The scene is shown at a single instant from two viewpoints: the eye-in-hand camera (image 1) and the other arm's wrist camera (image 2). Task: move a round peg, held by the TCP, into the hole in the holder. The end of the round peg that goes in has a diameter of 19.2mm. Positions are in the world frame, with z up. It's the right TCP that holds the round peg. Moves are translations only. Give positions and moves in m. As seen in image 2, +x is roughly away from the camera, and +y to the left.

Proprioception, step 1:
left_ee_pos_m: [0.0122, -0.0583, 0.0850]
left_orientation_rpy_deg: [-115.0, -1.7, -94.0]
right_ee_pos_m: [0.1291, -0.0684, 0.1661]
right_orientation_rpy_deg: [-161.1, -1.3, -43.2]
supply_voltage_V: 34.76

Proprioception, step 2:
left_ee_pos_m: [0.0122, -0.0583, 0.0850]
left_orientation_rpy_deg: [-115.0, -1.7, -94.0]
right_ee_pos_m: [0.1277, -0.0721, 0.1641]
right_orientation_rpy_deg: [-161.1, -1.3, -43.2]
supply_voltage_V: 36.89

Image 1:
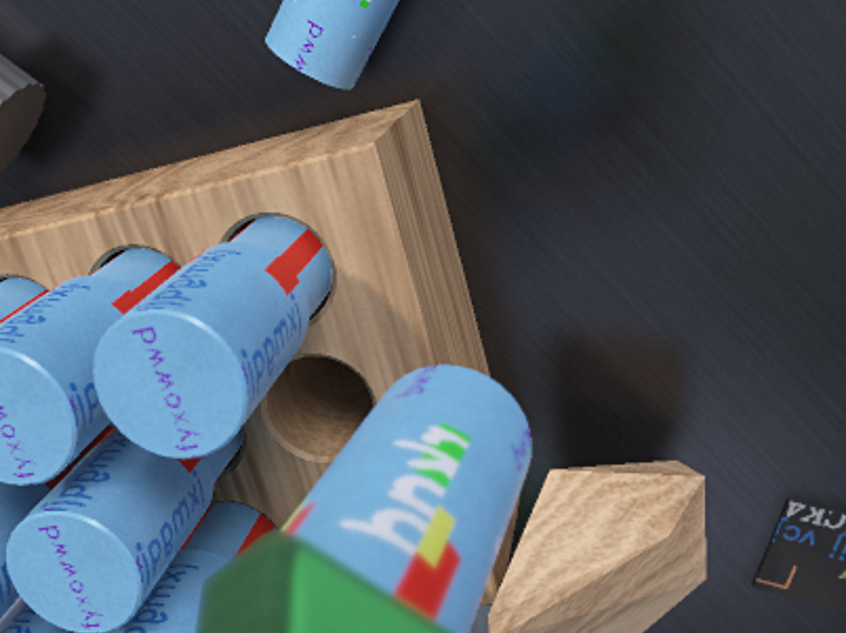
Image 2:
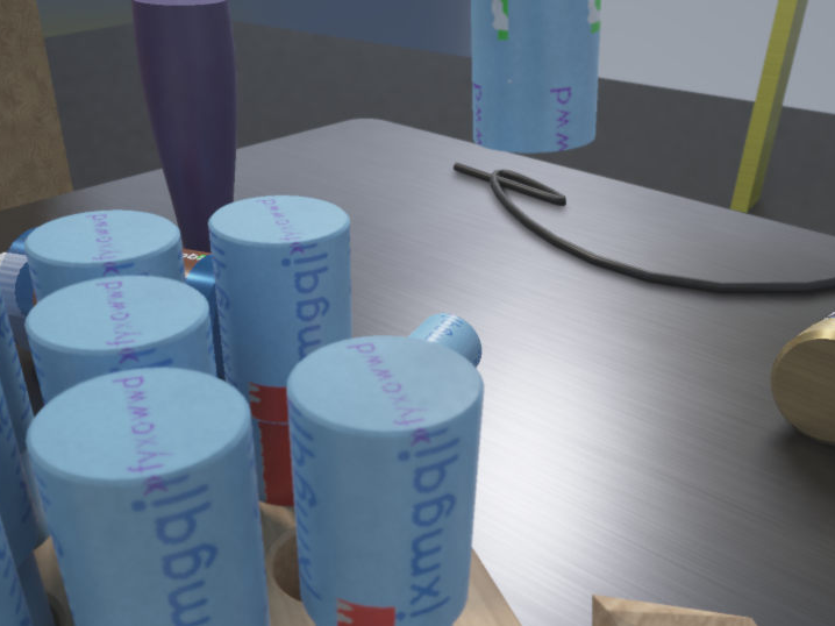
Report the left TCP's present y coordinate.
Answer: -0.0583 m
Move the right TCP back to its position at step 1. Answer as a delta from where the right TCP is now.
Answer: [0.0014, 0.0037, 0.0020]
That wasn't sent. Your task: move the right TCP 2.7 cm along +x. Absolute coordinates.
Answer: [0.1547, -0.0721, 0.1641]
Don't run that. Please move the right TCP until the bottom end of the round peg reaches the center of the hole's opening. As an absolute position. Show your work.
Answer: Now at [0.1277, -0.0721, 0.1641]
Move by [-0.0299, 0.0321, -0.0626]
x: 0.1277 - 0.0299 = 0.0978
y: -0.0721 + 0.0321 = -0.0400
z: 0.1641 - 0.0626 = 0.1015
Answer: [0.0978, -0.0400, 0.1015]
